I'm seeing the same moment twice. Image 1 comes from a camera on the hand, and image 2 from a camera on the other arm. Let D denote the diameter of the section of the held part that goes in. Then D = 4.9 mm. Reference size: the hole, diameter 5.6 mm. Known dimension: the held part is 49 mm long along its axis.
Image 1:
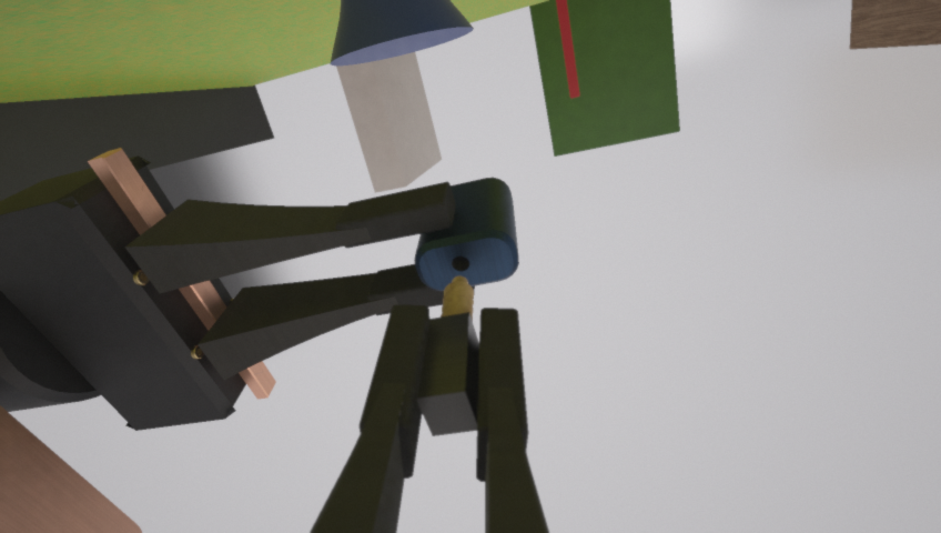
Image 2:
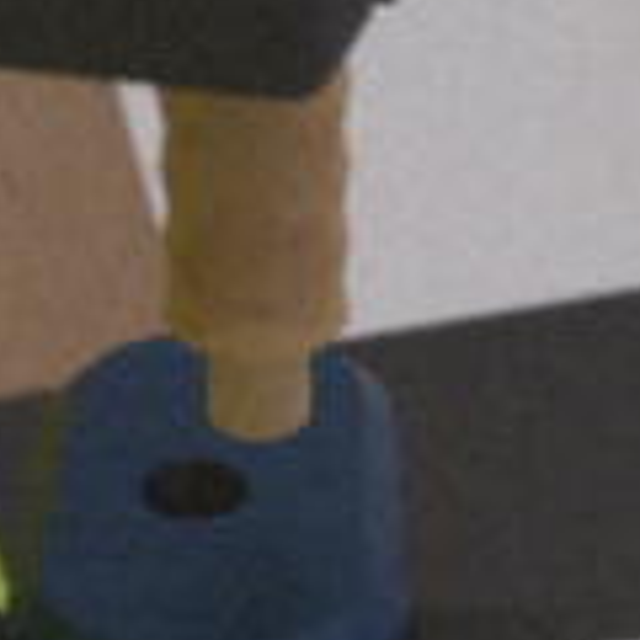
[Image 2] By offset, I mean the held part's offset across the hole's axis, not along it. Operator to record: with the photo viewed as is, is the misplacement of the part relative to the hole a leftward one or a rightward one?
Rightward
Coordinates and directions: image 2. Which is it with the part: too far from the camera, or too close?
Too close to the camera, 1.0 mm.
